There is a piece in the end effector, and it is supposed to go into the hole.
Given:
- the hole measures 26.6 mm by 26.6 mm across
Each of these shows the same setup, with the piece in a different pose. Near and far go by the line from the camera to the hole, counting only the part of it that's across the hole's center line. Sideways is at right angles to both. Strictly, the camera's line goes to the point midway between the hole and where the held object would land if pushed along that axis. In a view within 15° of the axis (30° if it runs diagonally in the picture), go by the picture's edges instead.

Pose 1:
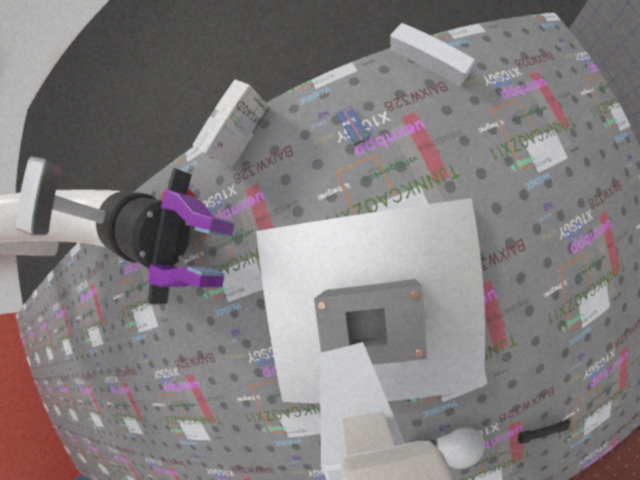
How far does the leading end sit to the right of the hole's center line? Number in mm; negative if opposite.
-5.5
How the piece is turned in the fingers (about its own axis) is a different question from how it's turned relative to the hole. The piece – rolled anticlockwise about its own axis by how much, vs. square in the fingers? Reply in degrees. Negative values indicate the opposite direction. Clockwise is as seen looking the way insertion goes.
+6
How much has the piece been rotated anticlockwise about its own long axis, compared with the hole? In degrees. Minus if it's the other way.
+6
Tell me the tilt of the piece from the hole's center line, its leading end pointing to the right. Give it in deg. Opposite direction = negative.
-14
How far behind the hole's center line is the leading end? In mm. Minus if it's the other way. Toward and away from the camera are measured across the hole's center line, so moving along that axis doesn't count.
+12.5
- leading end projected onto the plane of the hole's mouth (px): (353, 342)

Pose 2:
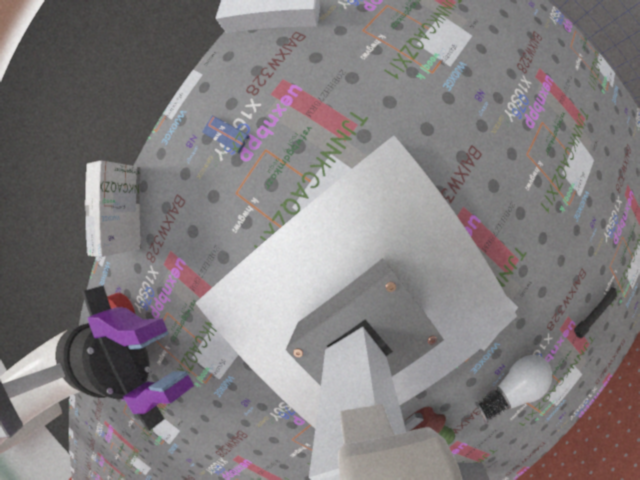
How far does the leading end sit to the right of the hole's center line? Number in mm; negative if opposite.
-2.3
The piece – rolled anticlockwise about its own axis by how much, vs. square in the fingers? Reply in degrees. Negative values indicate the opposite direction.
+28
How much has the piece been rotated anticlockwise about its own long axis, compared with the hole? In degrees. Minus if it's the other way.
-3
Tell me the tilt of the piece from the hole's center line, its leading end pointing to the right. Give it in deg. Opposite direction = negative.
-1
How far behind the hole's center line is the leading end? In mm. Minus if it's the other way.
+1.2
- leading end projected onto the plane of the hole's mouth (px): (356, 351)

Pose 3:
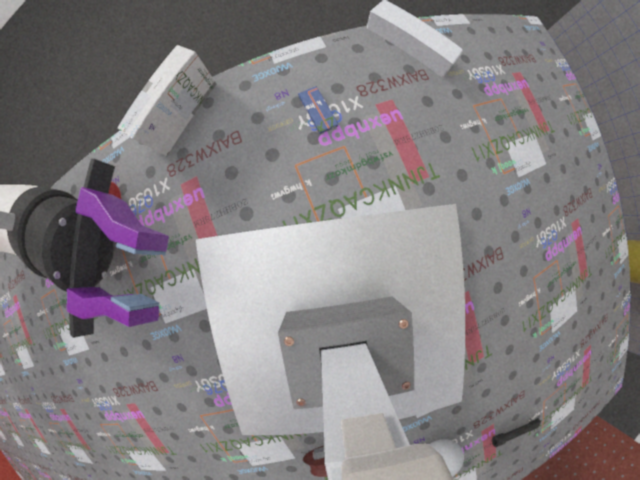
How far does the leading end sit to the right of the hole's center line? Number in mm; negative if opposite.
0.0
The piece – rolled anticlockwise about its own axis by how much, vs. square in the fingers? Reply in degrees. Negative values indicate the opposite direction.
0
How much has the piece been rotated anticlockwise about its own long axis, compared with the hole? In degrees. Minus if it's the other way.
0
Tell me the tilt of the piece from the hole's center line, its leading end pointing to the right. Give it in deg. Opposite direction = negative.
0
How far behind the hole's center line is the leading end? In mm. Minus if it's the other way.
0.0
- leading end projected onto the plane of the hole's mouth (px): (345, 365)

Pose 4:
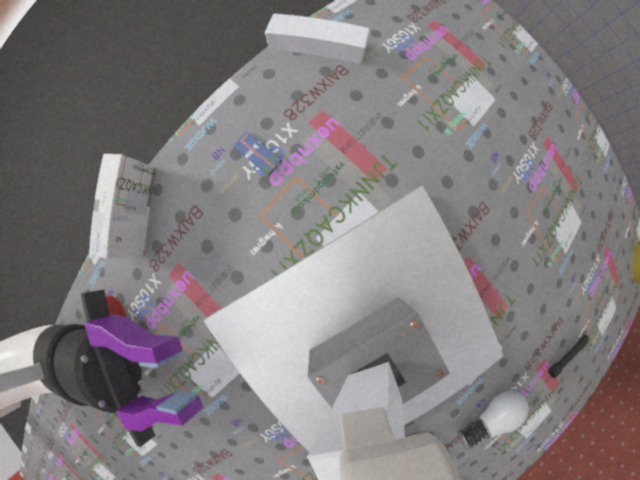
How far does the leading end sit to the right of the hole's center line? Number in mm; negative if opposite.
-3.2
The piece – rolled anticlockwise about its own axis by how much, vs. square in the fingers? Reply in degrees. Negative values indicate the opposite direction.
+15
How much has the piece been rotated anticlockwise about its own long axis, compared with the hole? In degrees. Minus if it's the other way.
-10
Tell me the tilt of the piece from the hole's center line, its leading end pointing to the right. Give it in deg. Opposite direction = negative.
+10
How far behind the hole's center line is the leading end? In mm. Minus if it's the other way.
-1.3
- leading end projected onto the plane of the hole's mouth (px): (372, 379)
